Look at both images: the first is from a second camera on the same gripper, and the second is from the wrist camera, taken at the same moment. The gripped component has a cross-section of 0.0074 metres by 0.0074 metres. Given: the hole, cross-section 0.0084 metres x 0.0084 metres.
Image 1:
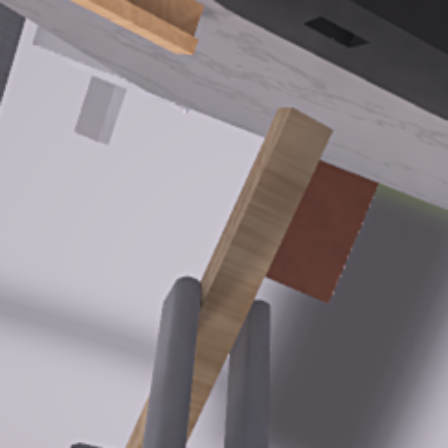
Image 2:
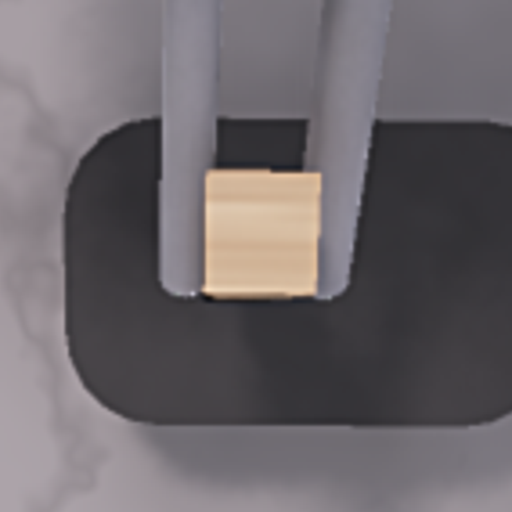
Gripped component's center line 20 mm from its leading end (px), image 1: (251, 235)
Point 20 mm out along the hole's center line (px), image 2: (251, 261)
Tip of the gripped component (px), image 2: (250, 263)
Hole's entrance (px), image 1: (335, 33)
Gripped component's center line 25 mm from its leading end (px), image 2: (253, 255)
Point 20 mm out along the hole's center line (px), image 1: (286, 159)
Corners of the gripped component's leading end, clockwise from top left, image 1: (278, 107), (292, 107), (333, 129), (317, 129)
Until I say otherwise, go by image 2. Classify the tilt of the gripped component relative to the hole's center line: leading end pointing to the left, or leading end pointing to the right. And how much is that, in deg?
4° right
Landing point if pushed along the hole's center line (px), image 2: (242, 266)
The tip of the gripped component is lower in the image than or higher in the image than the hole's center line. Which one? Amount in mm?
0.0 mm
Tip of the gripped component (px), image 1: (305, 118)
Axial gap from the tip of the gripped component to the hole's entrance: 13.2 mm
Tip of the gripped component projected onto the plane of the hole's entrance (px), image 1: (338, 34)
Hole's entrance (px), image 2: (238, 265)
